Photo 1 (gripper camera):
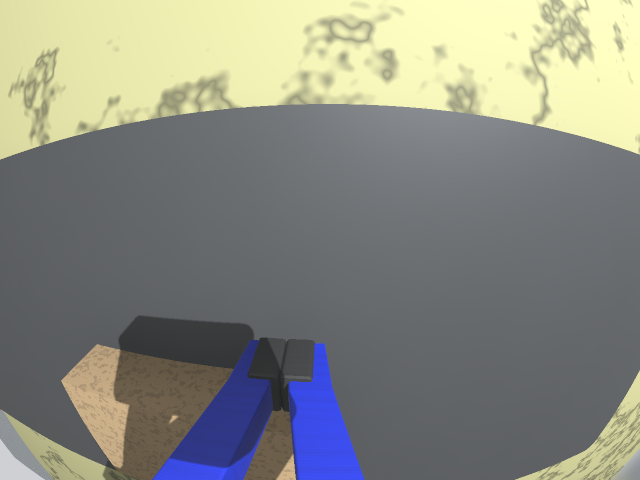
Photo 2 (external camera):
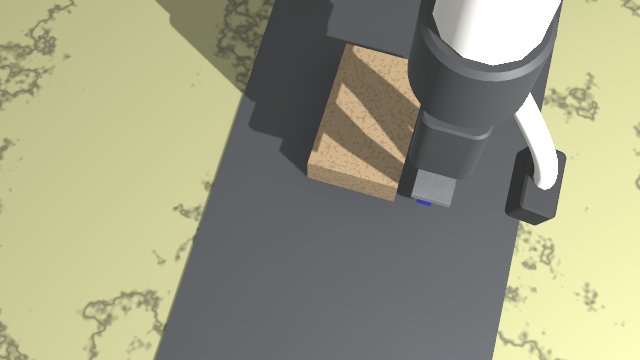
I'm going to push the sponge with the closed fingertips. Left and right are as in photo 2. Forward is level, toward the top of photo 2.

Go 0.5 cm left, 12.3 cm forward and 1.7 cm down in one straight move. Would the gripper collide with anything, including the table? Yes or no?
Yes
